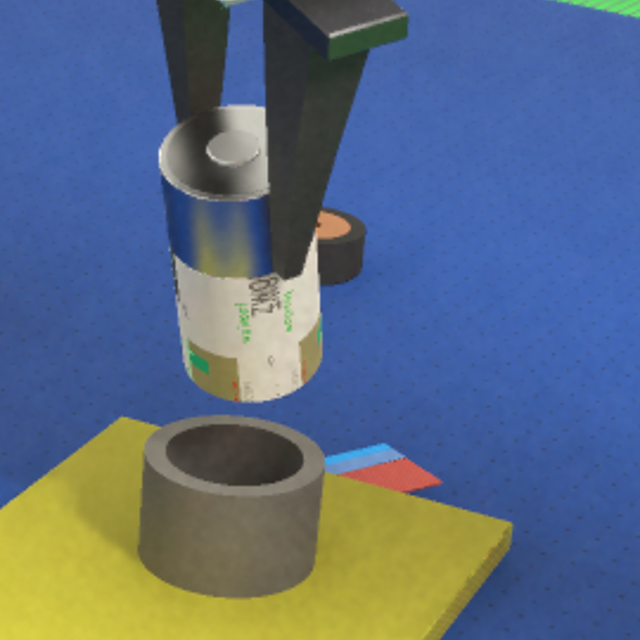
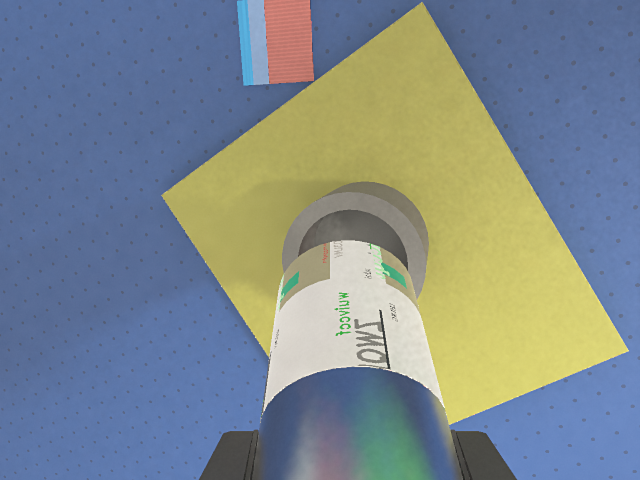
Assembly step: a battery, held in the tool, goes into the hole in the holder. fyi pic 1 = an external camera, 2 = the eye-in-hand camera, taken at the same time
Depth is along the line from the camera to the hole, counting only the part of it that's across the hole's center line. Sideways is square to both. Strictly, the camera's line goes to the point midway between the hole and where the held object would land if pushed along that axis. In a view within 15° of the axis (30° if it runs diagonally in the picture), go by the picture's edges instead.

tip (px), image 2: (345, 296)
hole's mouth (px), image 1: (234, 454)

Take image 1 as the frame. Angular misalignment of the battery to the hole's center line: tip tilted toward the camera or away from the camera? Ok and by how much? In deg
away, 21°

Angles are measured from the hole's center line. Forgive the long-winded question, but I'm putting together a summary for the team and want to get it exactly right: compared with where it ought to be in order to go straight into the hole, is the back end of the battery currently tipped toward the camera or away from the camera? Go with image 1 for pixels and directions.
Toward
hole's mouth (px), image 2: (351, 264)

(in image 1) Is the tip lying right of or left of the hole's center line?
right

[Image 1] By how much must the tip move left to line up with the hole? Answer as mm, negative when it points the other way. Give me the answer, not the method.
2
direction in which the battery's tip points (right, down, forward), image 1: [0.07, 0.69, 0.72]
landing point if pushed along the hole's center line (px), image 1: (244, 460)

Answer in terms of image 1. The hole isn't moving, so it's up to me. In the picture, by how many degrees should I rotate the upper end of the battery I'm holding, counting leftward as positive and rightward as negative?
-7°

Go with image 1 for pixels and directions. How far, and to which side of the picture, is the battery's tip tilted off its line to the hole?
7° to the right
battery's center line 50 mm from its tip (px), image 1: (238, 190)
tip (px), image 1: (253, 353)
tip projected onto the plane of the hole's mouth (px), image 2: (364, 264)

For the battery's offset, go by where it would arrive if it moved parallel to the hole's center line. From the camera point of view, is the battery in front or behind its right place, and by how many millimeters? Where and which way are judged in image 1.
In front, 3 mm

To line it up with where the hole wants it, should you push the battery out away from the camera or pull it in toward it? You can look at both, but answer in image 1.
Push out

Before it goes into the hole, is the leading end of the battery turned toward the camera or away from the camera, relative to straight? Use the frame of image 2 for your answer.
toward

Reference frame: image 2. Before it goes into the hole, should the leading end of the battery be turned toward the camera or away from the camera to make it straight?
away
